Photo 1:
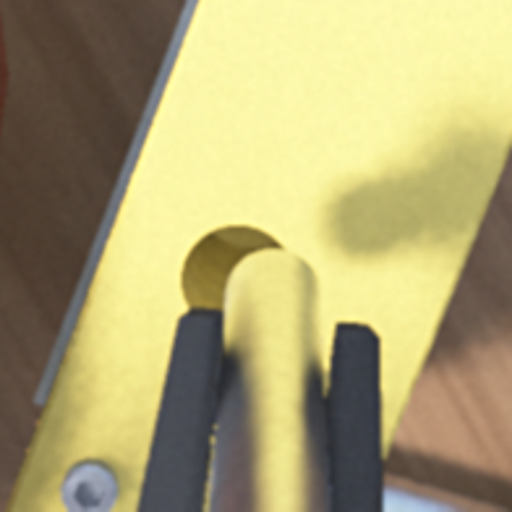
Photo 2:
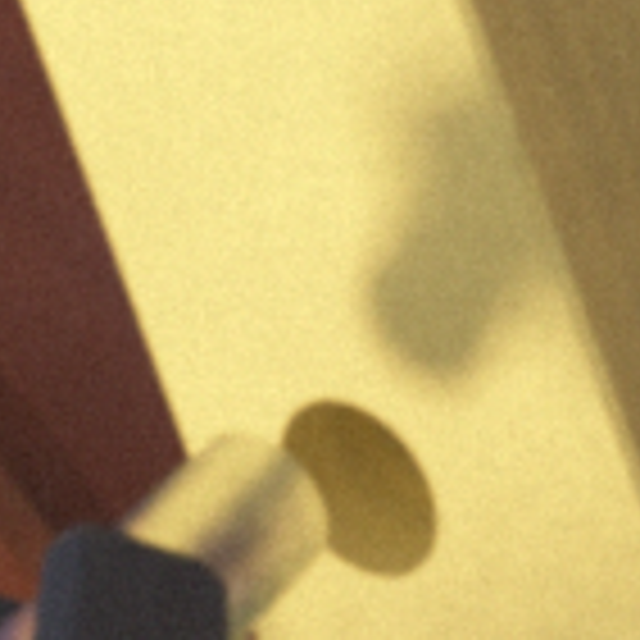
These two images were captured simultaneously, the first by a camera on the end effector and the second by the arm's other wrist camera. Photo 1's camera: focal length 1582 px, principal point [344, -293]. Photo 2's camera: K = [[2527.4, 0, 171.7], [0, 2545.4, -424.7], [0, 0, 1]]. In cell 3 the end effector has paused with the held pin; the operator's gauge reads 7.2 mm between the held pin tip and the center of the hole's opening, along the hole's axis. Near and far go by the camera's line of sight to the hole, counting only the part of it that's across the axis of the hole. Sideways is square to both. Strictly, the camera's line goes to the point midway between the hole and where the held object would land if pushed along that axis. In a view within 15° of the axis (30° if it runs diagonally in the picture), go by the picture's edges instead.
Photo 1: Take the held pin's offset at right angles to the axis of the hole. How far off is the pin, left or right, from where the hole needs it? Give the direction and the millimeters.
3 mm right

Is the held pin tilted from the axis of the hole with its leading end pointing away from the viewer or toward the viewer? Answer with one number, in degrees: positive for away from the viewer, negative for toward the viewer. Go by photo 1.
-1.1

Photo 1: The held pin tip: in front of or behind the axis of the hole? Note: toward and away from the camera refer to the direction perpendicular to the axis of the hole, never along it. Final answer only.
In front

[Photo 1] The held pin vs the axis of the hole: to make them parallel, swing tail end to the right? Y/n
No

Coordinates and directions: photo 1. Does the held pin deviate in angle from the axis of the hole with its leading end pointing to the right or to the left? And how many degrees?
Left, 2.4°
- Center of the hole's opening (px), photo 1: [238, 280]
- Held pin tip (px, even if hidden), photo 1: [273, 289]
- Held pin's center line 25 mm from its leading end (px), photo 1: [269, 498]
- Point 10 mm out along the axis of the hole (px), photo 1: [227, 343]
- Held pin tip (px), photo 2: [270, 494]
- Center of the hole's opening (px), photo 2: [357, 488]
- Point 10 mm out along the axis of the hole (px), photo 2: [228, 605]
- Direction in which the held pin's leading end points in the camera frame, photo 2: [0.58, -0.23, 0.78]
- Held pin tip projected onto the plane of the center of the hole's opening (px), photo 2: [362, 414]
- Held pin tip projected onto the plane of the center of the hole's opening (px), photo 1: [278, 247]
